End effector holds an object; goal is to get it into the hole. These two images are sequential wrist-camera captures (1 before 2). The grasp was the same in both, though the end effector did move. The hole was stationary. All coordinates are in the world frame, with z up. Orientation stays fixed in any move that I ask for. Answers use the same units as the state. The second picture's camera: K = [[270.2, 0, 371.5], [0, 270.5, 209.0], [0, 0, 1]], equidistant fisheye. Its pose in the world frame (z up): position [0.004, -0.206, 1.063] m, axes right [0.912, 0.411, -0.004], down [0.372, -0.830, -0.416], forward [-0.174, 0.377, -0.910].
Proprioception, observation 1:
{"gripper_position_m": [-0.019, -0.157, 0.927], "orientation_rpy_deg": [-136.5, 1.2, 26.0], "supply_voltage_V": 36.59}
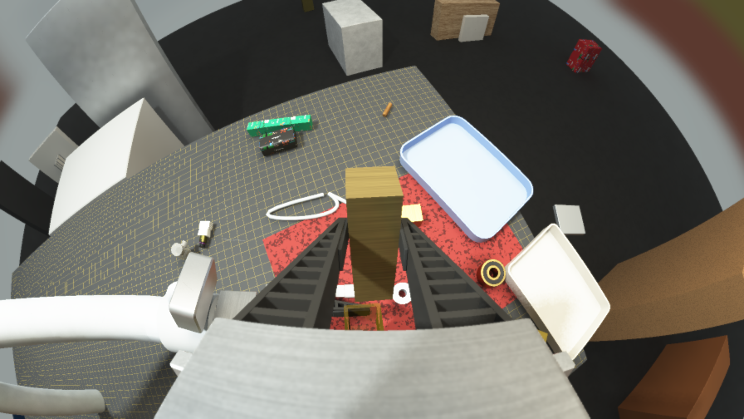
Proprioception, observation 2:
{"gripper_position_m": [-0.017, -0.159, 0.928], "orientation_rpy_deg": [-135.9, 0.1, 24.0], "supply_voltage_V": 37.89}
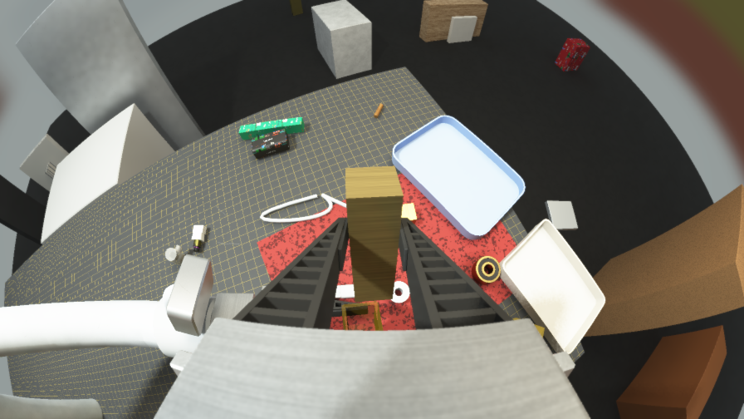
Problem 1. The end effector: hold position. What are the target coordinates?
[-0.017, -0.159, 0.928]
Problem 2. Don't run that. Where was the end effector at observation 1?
[-0.019, -0.157, 0.927]
